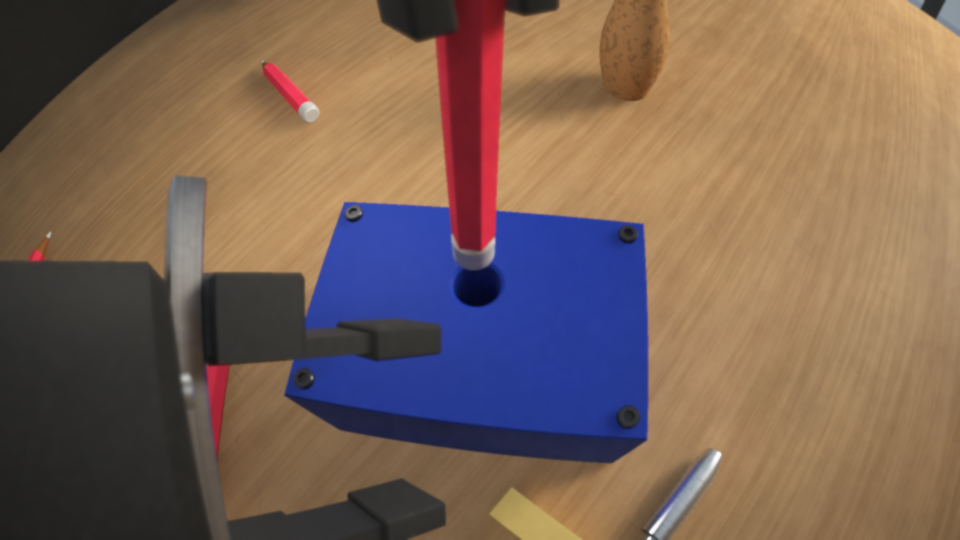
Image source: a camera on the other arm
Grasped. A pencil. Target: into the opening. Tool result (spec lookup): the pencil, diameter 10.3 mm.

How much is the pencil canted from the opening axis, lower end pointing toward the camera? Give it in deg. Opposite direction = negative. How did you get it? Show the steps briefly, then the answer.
Lower end at [473, 254]
50 mm back along its center line: [469, 94]
If it were straight, that would be at [451, 93]
The difference has a component of 3.0 px toward the camera
At about 3.66 px/mm, that's 3.0 / 3.66 = 0.8 mm
Its tail end leans asin(0.8 / 50) = 1° that way, so its lower end points away from the camera
Answer: -1

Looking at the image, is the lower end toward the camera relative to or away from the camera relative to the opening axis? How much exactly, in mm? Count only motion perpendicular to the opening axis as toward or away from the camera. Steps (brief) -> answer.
Lower end at [473, 254], opening at [477, 283]
Gap along the axis ≈ 16.9 mm
Pushed straight in, it lands at [478, 286]
Its miss has a component of 2.9 px toward the camera
Scale that way ≈ 3.14 px/mm
Offset = 2.9 / 3.14 = 0.9 mm
Answer: 0.9 mm toward

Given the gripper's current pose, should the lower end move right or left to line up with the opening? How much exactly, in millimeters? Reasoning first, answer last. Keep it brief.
Lower end at [473, 254], opening at [477, 283]
Gap along the axis ≈ 16.9 mm
Pushed straight in, it lands at [478, 286]
Its miss has a component of 1.0 px right
Scale that way ≈ 3.58 px/mm
Offset = 1.0 / 3.58 = 0.3 mm
Answer: 0.3 mm left

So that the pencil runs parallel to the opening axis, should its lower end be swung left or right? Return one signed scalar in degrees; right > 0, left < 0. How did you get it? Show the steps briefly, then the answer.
Lower end at [473, 254]
50 mm back along its center line: [469, 94]
If it were straight, that would be at [451, 93]
The difference has a component of 18.4 px right
At about 6.09 px/mm, that's 18.4 / 6.09 = 3.0 mm
Its tail end leans asin(3.0 / 50) = 3° that way, so its lower end points left
Answer: 3

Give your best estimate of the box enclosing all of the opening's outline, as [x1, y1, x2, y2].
[452, 262, 501, 305]

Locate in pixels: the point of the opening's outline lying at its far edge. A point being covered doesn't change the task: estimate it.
[473, 263]

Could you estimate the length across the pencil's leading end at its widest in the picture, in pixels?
33

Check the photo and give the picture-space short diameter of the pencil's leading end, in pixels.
28

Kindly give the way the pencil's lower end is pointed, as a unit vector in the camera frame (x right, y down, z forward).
[-0.03, 0.48, 0.88]

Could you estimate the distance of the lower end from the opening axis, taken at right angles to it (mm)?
1.0
